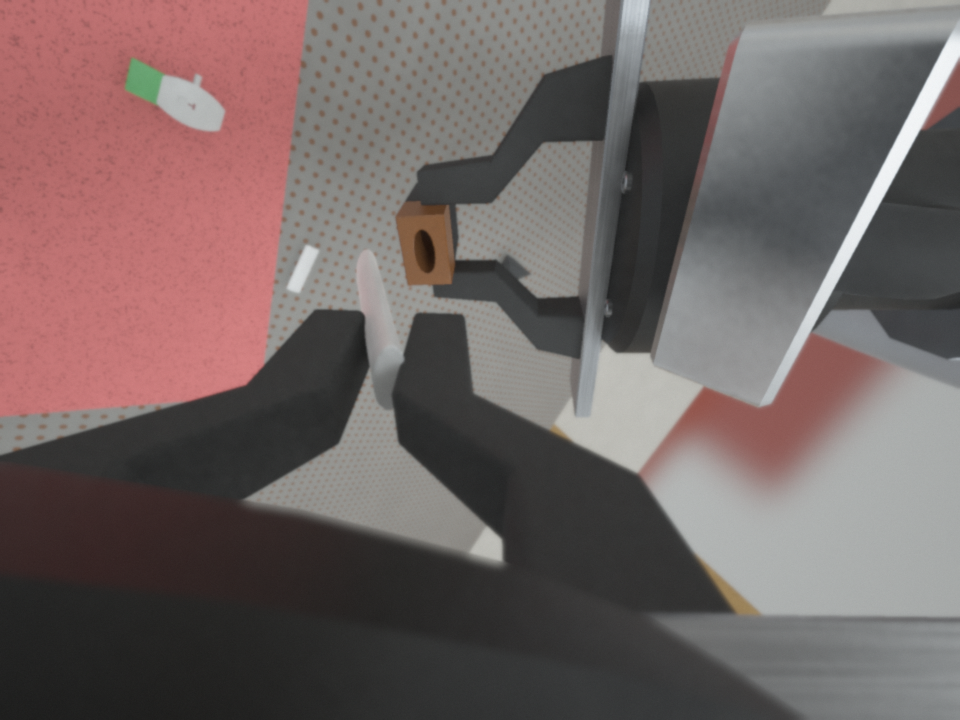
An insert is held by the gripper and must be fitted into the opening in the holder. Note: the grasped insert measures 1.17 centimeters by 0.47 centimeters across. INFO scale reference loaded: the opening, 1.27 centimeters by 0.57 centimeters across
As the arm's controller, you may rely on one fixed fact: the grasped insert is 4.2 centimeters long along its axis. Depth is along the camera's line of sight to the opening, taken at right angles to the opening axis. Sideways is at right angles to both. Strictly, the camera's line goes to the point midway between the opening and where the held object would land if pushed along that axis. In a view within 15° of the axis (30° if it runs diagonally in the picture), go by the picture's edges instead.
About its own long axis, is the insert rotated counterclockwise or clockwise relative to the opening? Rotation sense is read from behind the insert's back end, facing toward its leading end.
clockwise
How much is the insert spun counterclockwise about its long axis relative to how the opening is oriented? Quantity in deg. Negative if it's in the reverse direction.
-13
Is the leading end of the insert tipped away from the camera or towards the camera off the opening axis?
away
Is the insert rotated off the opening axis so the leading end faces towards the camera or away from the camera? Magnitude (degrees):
11 degrees away
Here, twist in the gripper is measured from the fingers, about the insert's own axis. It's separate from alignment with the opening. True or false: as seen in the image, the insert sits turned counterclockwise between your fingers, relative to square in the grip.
False
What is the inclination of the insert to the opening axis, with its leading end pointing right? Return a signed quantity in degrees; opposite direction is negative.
-15
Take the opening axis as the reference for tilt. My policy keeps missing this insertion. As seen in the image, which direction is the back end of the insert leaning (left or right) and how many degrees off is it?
Right, 15 degrees
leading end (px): (367, 274)
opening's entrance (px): (424, 252)
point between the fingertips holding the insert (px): (392, 339)
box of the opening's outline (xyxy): [413, 230, 435, 273]
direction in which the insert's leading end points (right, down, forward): [-0.32, -0.54, 0.78]
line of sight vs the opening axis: 23 degrees
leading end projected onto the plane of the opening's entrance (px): (386, 240)
